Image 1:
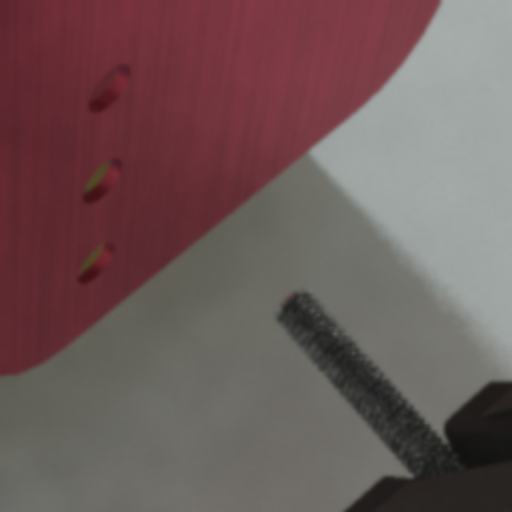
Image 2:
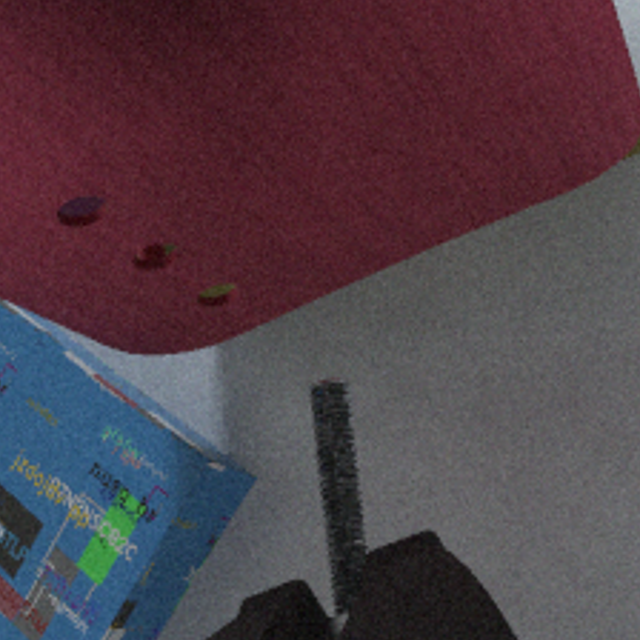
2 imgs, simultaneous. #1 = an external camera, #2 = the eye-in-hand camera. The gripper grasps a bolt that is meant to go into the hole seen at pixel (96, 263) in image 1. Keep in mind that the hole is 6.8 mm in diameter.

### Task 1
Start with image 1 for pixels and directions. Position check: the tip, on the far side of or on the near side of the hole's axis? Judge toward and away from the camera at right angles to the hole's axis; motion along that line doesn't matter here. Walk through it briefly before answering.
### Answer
Image 1: tip at (291, 304), hole at (96, 263)
Image 2: tip at (329, 385), hole at (218, 295)
Let g be the gap along the axis, d the offset away from image 1's camera, and s the offset downward in image 1
s ≈ -12.1 mm
In image 1 it looks 22.5 mm out along the axis: 0.92 g + 0.38 d + 0.01 s = 22.5
In image 2 it looks 12.2 mm across the axis (right is positive): 0.8 d - 0.6 s = 12.2
Solving: g = 22.0 mm, d = 6.2 mm
So: far side
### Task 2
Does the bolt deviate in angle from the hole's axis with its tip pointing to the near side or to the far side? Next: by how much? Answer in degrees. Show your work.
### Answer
If it were straight, the bolt would be seen about 72° from end-on
It's seen about 67° from end-on
Its tail end leans 72 - 67 = 5° to the near side, so its tip points to the far side
So: 5° to the far side
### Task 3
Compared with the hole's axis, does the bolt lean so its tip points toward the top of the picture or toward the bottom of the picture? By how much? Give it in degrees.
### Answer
8° up
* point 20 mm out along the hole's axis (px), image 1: (207, 358)
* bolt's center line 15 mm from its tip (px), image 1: (364, 386)
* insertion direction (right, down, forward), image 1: [-0.68, -0.64, 0.34]
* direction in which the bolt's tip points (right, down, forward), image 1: [-0.55, -0.73, 0.40]
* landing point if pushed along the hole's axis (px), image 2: (293, 257)
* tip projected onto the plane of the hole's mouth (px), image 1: (169, 203)
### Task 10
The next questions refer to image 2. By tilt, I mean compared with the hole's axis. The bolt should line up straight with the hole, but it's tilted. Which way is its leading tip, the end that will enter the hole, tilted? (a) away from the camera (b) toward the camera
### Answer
b
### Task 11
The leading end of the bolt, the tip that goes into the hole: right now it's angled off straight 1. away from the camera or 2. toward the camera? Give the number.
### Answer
2
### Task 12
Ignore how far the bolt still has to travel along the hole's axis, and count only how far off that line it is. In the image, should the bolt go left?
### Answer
Yes
